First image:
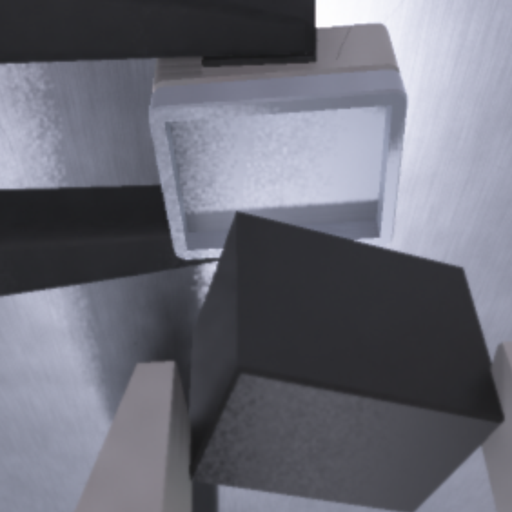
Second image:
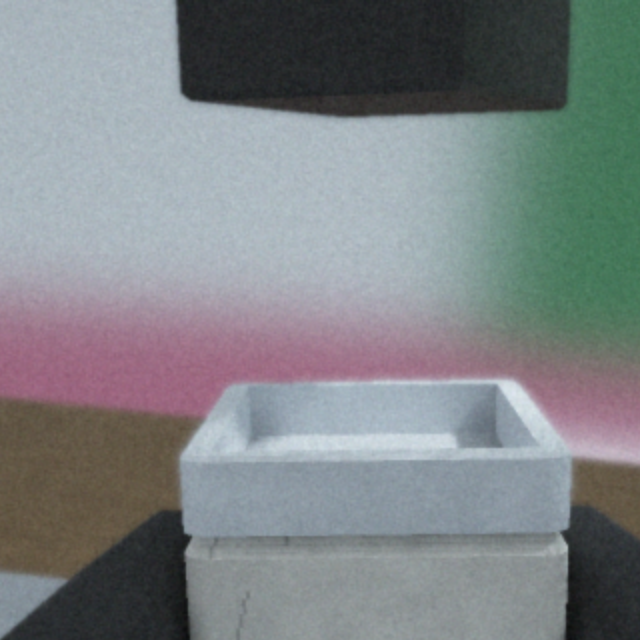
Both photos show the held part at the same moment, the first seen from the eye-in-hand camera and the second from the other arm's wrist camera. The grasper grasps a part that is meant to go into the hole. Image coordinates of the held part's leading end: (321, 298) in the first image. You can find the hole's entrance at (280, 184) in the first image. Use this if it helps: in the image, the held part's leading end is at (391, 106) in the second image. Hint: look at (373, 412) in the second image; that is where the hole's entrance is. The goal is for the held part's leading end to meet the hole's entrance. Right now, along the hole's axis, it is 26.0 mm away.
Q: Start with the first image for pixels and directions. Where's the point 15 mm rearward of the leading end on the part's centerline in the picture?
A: (330, 376)

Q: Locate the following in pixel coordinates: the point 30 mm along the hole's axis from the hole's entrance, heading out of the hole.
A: (289, 310)

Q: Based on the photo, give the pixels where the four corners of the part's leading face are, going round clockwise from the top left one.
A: (239, 212), (456, 266), (386, 366), (197, 327)

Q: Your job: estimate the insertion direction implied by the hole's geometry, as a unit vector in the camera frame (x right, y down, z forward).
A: [-0.02, -0.79, 0.61]

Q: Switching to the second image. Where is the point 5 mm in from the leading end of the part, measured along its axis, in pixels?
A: (391, 45)

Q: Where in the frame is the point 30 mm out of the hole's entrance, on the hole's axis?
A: (370, 52)

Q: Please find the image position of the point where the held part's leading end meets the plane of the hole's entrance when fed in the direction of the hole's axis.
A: (393, 403)

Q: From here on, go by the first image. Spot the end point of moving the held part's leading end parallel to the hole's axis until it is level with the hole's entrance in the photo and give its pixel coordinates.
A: (309, 191)

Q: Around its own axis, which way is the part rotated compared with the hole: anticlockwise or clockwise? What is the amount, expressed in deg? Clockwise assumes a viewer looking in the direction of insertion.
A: 21.4 degrees clockwise

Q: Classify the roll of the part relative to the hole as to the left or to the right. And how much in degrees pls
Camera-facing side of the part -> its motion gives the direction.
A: 21.4 degrees right

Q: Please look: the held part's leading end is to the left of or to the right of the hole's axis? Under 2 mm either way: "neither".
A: right

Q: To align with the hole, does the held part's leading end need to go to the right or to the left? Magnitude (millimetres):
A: 4.8 mm left

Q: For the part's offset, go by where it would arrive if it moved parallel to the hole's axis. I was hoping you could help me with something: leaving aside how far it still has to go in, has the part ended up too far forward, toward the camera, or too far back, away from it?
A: back

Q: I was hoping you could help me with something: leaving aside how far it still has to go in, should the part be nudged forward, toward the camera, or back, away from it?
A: forward

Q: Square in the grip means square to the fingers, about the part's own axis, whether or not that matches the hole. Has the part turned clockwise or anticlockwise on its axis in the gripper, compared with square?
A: clockwise

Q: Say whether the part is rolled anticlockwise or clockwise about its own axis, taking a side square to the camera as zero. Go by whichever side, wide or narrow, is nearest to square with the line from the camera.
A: clockwise

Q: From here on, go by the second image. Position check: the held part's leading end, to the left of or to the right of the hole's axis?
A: right
